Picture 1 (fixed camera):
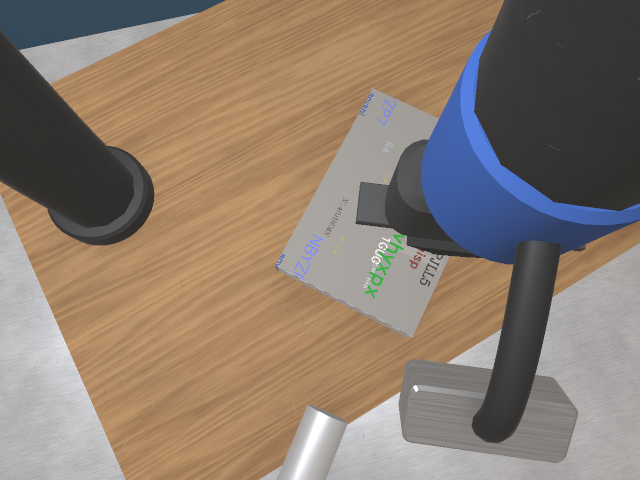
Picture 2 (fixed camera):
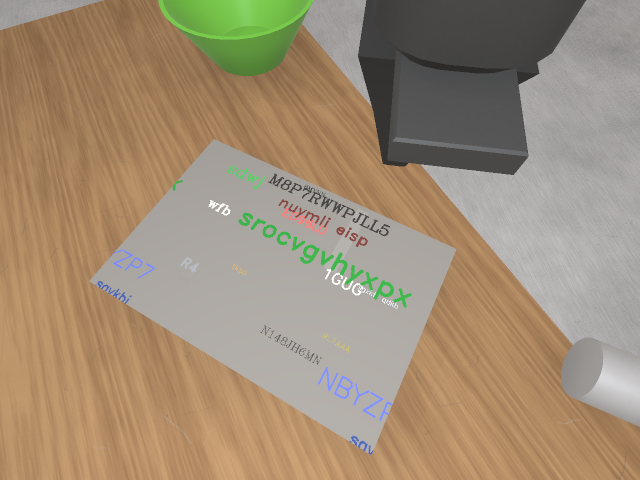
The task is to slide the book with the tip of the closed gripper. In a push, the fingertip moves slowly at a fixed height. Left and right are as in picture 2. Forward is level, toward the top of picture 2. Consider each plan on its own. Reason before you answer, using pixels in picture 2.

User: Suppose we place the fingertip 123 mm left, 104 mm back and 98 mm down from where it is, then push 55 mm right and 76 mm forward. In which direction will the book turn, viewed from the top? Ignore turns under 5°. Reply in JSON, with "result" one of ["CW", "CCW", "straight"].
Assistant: Center of mass: (278, 270)
Path: (155, 424) to (264, 292)
The line of the push goes through the center of mass.
That leaves almost no lever to turn it.
Answer: {"result": "straight"}

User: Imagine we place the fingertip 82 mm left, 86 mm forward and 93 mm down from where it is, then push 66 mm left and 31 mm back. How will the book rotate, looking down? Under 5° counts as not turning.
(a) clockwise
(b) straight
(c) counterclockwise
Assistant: Center of mass: (278, 270)
Path: (256, 148) to (163, 181)
Looking along the push, its line passes 102 mm right of the center of mass.
Pushing on the right turns it counterclockwise.
Answer: c
